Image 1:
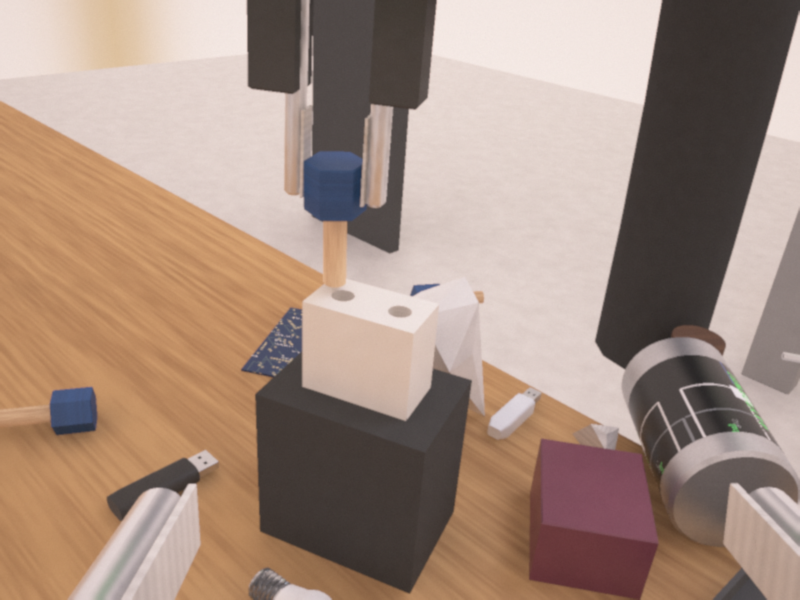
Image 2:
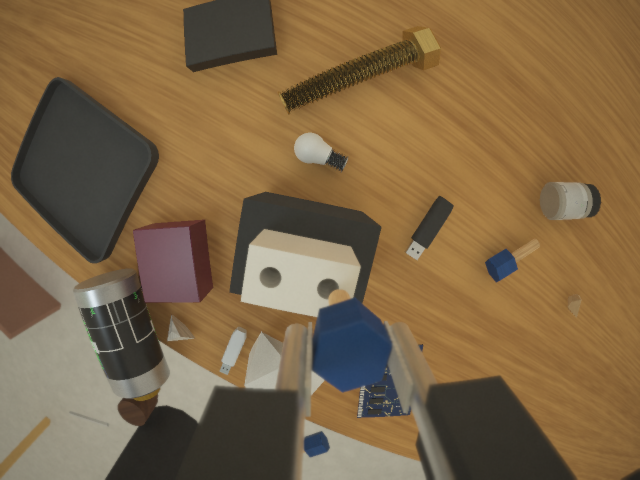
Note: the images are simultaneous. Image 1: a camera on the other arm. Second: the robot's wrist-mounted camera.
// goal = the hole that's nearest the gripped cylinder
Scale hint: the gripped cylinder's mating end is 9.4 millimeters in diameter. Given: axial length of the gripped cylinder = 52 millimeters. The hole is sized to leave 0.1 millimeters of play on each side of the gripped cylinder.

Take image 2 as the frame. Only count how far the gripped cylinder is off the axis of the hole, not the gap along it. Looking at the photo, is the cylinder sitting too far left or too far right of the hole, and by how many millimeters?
Too far right, 4.1 mm

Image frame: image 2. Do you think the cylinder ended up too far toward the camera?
No

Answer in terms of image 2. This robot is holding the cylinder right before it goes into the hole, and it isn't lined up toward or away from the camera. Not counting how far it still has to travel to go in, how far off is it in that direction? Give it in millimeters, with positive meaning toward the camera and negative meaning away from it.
-4.1 mm

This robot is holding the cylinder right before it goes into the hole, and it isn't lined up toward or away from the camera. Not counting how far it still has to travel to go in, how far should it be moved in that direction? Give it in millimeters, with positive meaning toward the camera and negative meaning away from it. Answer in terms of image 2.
+4.1 mm

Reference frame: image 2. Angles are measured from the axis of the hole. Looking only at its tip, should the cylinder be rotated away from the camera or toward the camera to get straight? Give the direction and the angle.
Toward the camera, 2°
